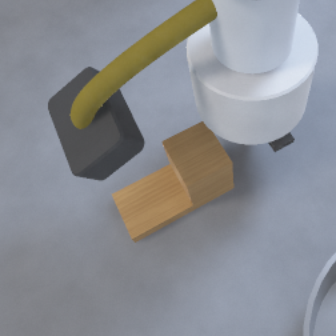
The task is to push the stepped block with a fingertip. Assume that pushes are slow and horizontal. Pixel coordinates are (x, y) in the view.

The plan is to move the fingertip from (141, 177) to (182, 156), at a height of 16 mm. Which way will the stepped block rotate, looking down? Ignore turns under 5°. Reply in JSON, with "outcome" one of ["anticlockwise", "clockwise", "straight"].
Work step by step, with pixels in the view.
In the view, it goes mostly right.
The center of mass is at (188, 174).
The push's line passes above the center of mass.
Pushing right, above the center of mass, turns it clockwise.
Answer: {"outcome": "clockwise"}
